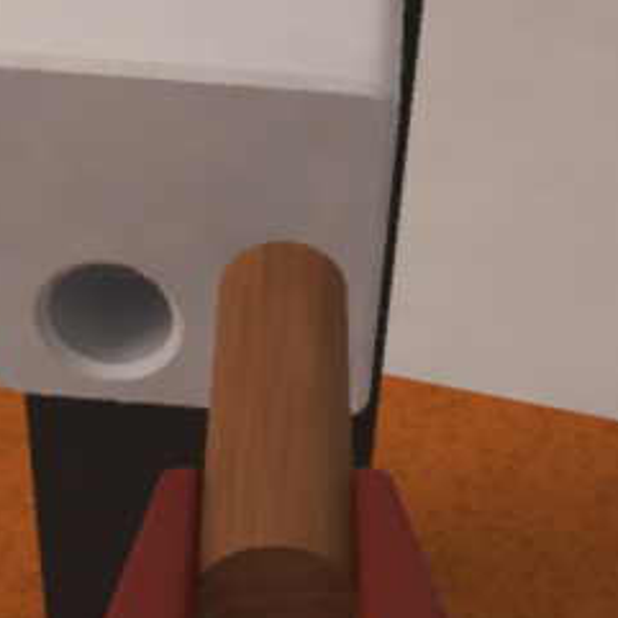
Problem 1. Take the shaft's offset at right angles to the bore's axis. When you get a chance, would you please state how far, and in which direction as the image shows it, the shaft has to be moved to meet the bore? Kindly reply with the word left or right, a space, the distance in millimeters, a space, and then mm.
left 23 mm

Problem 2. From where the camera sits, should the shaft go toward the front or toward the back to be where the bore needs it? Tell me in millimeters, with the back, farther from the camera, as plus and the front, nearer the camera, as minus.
+22 mm

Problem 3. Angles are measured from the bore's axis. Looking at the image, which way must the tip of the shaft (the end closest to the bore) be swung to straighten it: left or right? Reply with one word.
right

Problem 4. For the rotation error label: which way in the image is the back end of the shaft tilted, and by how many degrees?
Right, 4°

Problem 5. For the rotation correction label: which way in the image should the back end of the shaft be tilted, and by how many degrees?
Left, 4°
